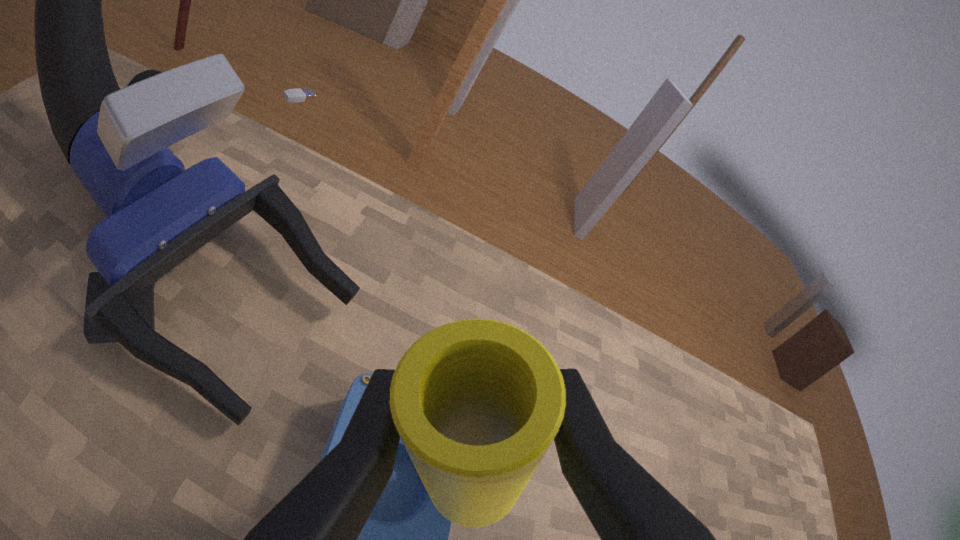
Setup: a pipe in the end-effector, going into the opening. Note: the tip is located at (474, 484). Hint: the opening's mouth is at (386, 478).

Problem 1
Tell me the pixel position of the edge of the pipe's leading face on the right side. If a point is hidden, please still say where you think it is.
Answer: (518, 485)

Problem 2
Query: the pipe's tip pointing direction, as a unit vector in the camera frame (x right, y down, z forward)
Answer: [0.00, 0.66, 0.75]

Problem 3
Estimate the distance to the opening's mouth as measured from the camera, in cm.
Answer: 18.5 cm

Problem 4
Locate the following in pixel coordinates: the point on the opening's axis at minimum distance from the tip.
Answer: (397, 470)

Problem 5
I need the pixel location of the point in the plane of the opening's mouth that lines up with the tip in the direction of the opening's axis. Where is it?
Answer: (459, 492)

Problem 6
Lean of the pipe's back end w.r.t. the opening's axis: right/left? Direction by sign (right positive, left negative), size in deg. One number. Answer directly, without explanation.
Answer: -26

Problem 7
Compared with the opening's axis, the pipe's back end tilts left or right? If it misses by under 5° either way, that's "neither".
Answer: Left

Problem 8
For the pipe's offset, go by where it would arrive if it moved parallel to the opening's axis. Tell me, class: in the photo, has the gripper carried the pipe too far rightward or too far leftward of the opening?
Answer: It has carried it too far rightward.

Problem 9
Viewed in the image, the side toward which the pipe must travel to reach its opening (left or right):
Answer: Left

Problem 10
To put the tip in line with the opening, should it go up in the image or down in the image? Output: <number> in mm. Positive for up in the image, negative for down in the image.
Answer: 1.1
